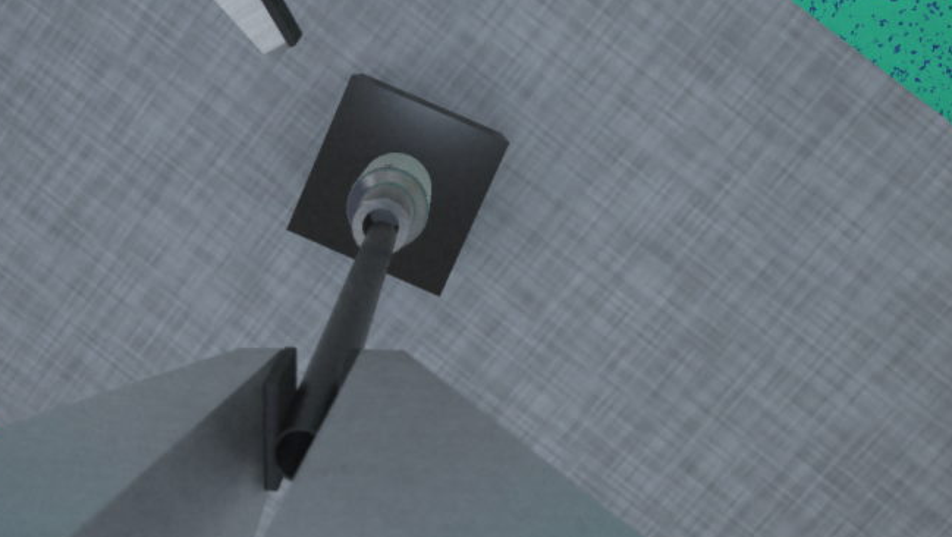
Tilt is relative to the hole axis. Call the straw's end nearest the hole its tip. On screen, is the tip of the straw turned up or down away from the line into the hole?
up
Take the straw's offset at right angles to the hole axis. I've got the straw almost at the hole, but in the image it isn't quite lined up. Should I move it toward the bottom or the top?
top
